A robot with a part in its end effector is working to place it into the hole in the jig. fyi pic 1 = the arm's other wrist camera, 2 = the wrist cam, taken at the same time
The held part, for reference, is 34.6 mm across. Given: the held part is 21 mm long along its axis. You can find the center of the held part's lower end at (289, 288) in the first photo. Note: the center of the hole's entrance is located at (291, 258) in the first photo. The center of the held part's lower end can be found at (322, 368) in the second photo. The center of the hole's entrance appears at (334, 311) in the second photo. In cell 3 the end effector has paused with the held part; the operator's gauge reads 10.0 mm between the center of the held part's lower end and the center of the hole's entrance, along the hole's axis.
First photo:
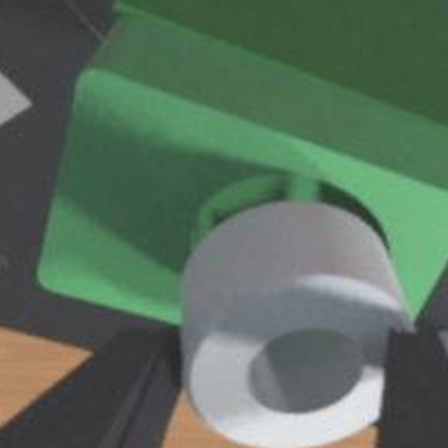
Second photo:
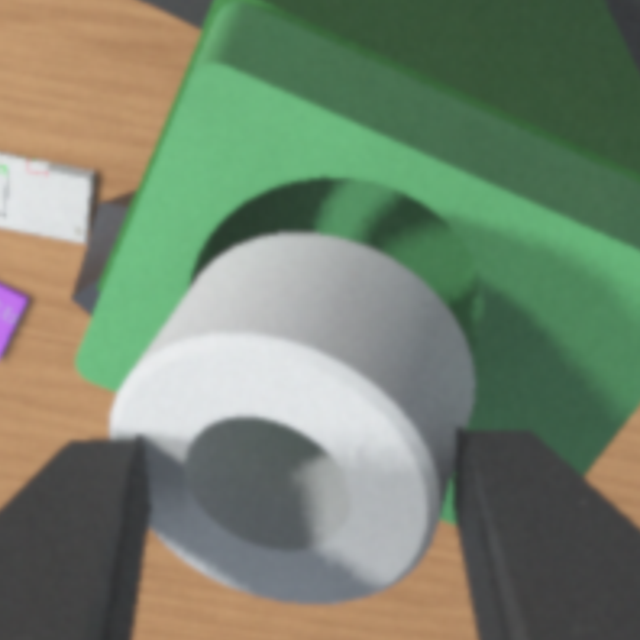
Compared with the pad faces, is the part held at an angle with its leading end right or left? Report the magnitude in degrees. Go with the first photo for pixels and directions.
Left, 17.5 degrees
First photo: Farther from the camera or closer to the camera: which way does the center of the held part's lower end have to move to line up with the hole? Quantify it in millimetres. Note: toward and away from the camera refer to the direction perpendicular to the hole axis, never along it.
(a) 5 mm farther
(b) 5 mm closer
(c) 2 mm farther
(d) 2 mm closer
c
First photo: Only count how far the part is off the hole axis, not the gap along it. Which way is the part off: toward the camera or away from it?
Toward the camera, 2 mm.
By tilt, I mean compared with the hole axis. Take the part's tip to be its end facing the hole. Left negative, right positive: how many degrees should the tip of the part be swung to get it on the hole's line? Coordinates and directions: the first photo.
11.8°
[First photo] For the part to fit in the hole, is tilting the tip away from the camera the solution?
No
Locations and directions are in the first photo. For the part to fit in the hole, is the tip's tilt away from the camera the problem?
Yes
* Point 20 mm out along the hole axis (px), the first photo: (279, 336)
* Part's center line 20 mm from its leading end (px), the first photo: (305, 370)
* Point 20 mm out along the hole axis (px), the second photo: (325, 411)
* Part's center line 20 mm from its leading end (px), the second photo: (267, 481)
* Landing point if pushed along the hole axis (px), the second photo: (327, 320)
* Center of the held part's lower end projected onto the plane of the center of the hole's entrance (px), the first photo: (295, 251)
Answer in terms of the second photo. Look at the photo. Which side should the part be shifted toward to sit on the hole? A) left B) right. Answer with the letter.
B
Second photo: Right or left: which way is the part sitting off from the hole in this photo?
left
